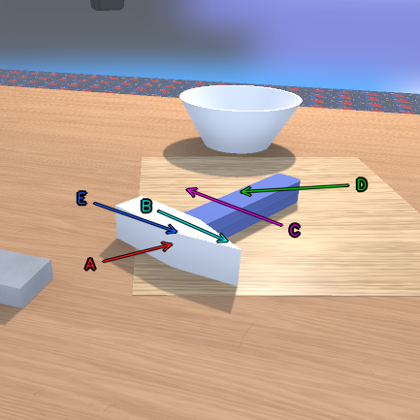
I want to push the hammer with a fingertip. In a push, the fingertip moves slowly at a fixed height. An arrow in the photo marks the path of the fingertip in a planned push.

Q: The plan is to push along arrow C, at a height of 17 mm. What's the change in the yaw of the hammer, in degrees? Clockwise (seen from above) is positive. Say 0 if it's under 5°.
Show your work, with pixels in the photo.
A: The push goes from (281, 225) to (187, 189).
In the photo, it goes mostly left.
The center of mass is at (175, 232).
The push's line passes above the center of mass.
Pushing left, above the center of mass, turns it counterclockwise.
Answer: -47
